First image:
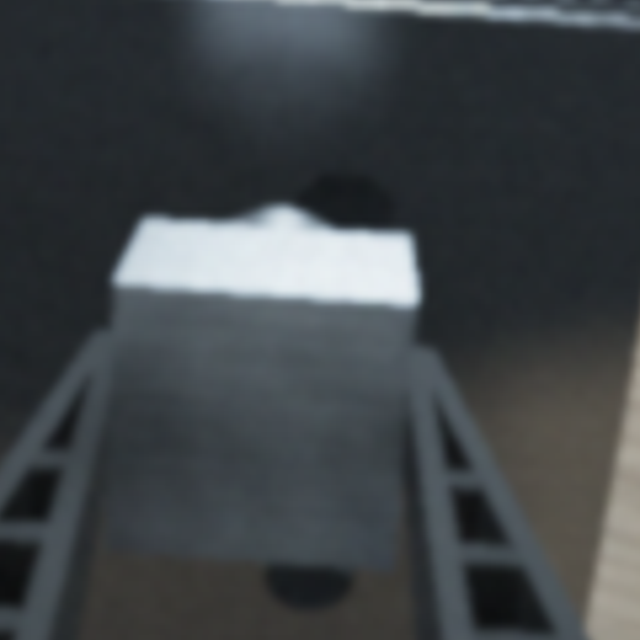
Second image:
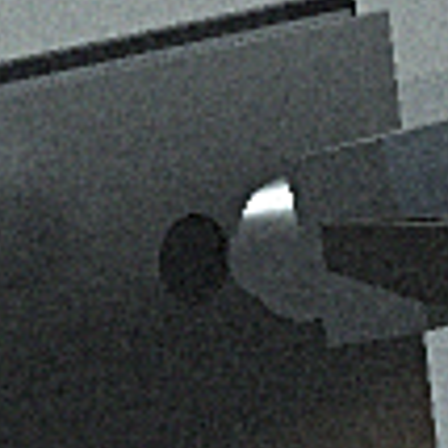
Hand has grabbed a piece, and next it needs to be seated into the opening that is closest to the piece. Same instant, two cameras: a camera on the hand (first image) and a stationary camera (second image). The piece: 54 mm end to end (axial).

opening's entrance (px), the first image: (344, 218)
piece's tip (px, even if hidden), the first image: (280, 273)
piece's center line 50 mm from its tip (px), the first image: (259, 412)
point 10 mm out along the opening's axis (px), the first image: (345, 247)
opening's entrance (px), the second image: (194, 259)
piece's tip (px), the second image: (259, 256)
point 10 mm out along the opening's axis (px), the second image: (234, 263)
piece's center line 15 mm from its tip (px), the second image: (317, 244)
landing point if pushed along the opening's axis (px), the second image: (147, 244)
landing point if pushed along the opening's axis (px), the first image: (284, 187)
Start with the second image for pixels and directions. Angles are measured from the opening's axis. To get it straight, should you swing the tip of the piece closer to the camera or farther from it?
closer
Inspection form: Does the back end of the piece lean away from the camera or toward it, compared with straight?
The back end leans 5.3° toward the camera.
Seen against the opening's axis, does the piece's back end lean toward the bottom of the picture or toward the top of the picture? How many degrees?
up, 10.1°
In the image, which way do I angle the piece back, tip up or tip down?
Tip up
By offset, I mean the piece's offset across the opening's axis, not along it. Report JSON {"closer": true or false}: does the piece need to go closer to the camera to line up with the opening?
{"closer": false}
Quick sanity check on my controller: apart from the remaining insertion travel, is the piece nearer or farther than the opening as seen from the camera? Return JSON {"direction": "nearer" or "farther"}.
{"direction": "nearer"}
